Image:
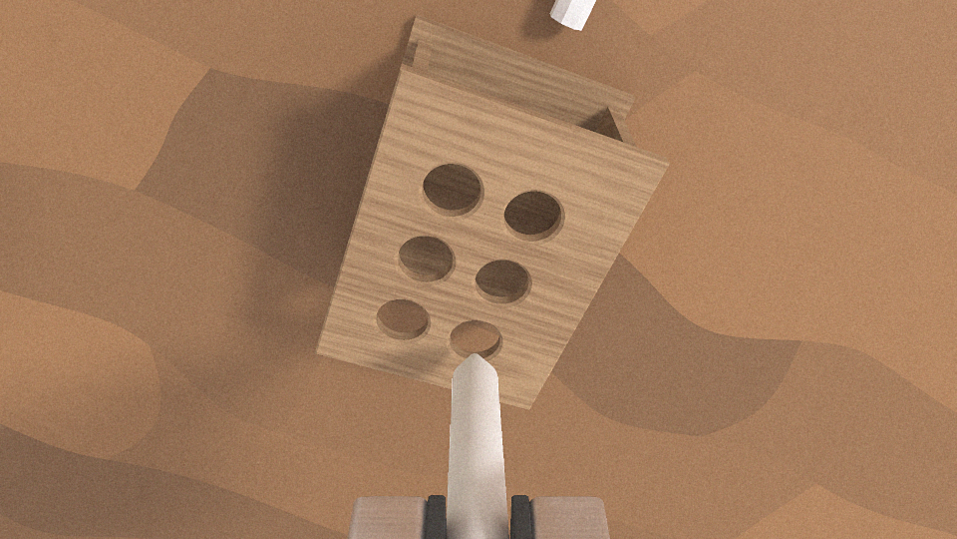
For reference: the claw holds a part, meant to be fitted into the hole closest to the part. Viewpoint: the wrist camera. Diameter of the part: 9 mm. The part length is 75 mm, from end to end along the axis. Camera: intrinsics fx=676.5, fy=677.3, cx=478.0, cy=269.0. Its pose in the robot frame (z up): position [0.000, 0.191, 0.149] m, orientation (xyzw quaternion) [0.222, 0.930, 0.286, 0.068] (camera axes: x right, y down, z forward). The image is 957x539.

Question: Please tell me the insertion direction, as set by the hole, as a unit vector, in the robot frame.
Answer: [0.00, 0.00, -1.00]
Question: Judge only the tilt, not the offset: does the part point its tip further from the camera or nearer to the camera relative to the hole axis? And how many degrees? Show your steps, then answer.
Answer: Tip at x=474, y=358
30 mm back along its center line: x=476, y=450
If it were straight, that would be at x=473, y=475
The difference has a component of 22.7 px nearer to the camera
At about 3.95 px/mm, that's 22.7 / 3.95 = 5.7 mm
Its tail end leans asin(5.7 / 30) = 11° that way, so its tip points further from the camera
Answer: 11° further
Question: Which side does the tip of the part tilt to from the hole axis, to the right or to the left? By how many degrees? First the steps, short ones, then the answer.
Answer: Tip at x=474, y=358
30 mm back along its center line: x=476, y=450
If it were straight, that would be at x=473, y=475
The difference has a component of 2.0 px to the right
At about 5.92 px/mm, that's 2.0 / 5.92 = 0.3 mm
Its tail end leans asin(0.3 / 30) = 1° that way, so its tip points to the left
Answer: 1° left
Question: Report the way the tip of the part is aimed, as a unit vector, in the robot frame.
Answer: [0.10, 0.17, -0.98]
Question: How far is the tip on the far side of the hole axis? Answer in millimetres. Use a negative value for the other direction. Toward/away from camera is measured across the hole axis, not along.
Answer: -1.5
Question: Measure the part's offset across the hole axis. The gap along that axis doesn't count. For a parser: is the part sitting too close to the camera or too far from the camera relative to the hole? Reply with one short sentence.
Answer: It is too close to the camera.
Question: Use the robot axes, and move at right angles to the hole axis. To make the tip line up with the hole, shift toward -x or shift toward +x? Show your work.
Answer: Move to the right ≈ 0.0 mm, along [-0.89, 0.46, 0.00]
Move further from the camera ≈ 1.5 mm, along [0.46, 0.89, 0.00]
x: 0.0 × -0.89 + 1.5 × 0.46 = 0.7 mm
Answer: +x
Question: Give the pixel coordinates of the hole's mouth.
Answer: x=474, y=342
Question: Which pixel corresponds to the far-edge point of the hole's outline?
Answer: x=474, y=361
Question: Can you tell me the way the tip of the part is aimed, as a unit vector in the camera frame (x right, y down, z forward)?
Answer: [-0.01, -0.39, 0.92]
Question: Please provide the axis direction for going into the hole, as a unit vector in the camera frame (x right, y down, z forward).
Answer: [0.00, -0.56, 0.83]
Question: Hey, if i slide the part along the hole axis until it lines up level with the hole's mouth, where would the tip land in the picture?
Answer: x=474, y=337
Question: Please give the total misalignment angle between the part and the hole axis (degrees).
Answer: 11
